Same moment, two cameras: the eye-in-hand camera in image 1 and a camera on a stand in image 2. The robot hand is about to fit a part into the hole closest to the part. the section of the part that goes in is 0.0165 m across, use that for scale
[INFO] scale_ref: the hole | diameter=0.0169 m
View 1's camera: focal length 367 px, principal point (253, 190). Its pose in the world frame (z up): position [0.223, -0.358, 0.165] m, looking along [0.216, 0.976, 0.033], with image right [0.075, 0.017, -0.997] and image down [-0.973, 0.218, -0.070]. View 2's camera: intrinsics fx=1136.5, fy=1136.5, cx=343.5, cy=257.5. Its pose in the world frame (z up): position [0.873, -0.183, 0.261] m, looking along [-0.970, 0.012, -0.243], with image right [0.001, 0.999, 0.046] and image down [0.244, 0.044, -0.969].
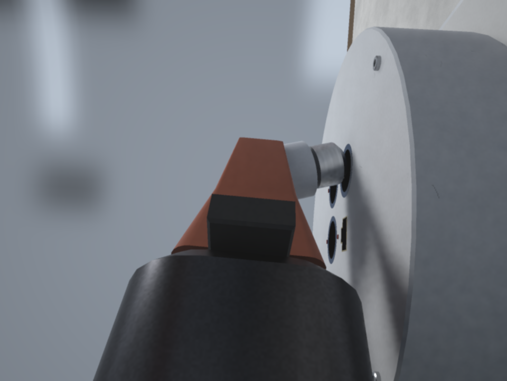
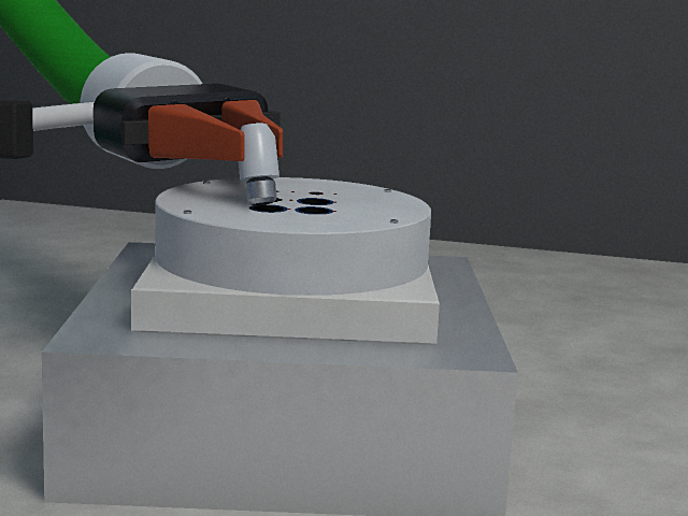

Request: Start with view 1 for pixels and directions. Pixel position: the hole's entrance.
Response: (345, 170)
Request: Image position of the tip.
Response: (340, 162)
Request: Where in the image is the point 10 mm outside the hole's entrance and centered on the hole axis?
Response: (320, 169)
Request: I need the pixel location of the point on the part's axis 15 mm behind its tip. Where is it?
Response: (303, 169)
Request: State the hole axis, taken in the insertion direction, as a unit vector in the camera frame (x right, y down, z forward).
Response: [1.00, 0.07, -0.03]
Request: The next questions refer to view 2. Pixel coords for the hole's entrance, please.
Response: (268, 208)
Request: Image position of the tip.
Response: (262, 203)
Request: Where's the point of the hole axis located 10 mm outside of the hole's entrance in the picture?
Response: (269, 190)
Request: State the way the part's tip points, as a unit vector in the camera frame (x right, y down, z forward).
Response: [0.11, 0.99, -0.06]
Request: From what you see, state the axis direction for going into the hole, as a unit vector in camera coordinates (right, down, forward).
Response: [-0.05, 0.97, 0.24]
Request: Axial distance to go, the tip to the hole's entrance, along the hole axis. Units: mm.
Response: 3.0 mm
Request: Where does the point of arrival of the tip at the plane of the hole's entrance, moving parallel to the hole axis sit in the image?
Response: (262, 209)
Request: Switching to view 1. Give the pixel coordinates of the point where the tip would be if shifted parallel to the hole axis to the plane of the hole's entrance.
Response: (347, 162)
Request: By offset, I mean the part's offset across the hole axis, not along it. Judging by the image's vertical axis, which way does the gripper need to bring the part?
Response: Down
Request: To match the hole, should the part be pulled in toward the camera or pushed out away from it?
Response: Pushed out
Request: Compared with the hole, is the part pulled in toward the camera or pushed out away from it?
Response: Pulled in
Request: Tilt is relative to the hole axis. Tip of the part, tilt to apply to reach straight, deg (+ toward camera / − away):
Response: 14°
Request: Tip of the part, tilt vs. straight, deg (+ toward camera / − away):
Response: -14°
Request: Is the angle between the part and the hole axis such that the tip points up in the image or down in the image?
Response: Up
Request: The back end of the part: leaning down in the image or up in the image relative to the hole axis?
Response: Down
